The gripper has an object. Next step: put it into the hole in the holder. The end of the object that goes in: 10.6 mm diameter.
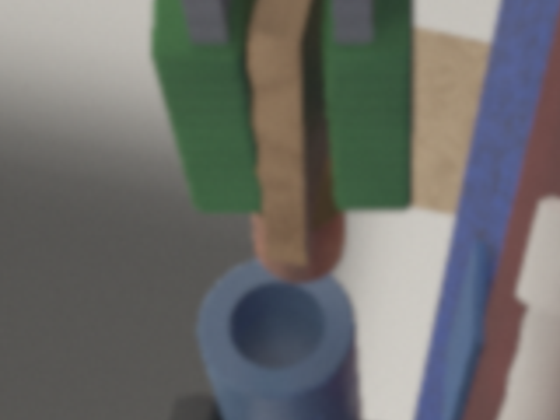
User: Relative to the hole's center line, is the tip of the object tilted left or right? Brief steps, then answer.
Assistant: Tip at (300, 245)
30 mm back along its center line: (293, 52)
If it were straight, that would be at (273, 53)
The difference has a component of 19.7 px right
At about 10.83 px/mm, that's 19.7 / 10.83 = 1.8 mm
Its rear end leans asin(1.8 / 30) = 3° that way, so its tip points left
Final answer: Left

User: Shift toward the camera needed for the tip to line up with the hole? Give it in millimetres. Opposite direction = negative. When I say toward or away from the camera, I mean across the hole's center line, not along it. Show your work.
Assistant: Tip at (300, 245), hole at (276, 324)
Gap along the axis ≈ 9.4 mm
Pushed straight in, it lands at (306, 289)
Its miss has a component of 29.9 px away from the camera
Scale that way ≈ 7.2 px/mm
Offset = 29.9 / 7.2 = 4.2 mm
Final answer: +4.2

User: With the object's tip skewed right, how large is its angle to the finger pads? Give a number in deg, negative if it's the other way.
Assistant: -3
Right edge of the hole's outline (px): (324, 317)
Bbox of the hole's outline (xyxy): [228, 281, 325, 368]
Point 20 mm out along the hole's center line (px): (258, 227)
